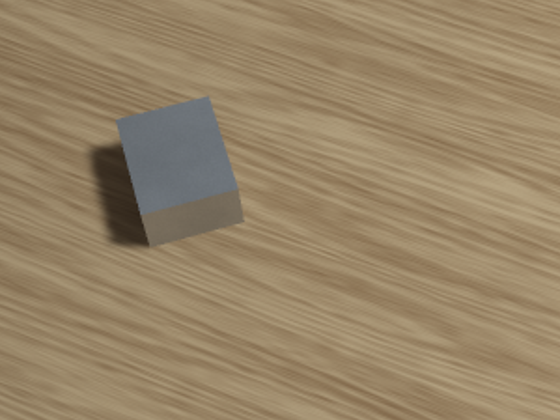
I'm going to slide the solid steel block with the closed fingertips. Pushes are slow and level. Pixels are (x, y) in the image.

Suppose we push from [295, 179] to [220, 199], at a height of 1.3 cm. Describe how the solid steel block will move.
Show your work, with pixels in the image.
In the image, it goes mostly left.
The center of mass is at [179, 170].
The push's line passes below the center of mass.
Pushing left, below the center of mass, turns it clockwise.
Answer: It slides, and turns clockwise by about 35° (seen from above).
